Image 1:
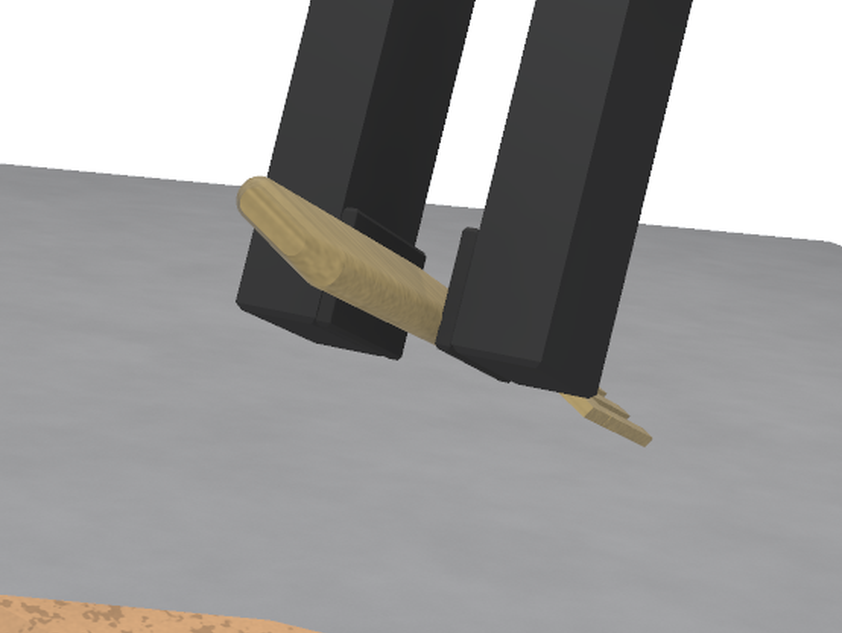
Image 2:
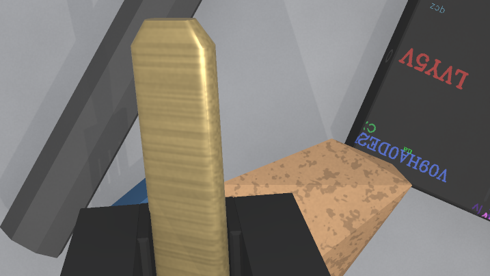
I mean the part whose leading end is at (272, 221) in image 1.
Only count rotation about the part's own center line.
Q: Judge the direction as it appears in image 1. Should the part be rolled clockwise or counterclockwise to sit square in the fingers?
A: counterclockwise
